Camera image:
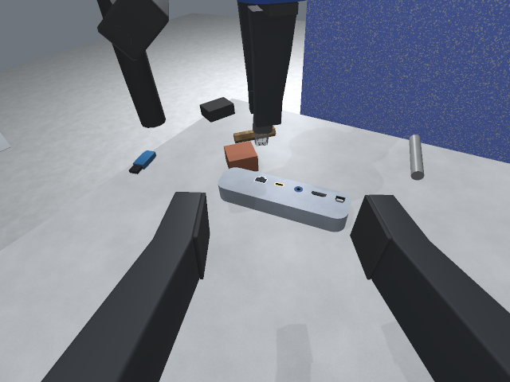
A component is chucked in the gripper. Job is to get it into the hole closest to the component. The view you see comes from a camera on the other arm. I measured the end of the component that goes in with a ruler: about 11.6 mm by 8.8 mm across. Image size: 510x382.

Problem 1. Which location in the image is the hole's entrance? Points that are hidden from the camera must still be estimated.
(260, 180)
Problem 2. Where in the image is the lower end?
(261, 143)
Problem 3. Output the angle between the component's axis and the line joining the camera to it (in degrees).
56
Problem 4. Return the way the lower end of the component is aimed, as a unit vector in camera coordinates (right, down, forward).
[-0.06, 0.72, 0.69]
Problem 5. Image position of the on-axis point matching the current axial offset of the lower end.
(259, 145)
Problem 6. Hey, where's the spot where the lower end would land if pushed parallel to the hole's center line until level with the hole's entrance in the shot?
(262, 178)
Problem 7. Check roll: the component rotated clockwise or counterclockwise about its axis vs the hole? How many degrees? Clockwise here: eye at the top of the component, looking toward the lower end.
Hard to tell from this view: somewhere between 23 degrees counterclockwise and 57 degrees counterclockwise. A closer look or another angle would help.
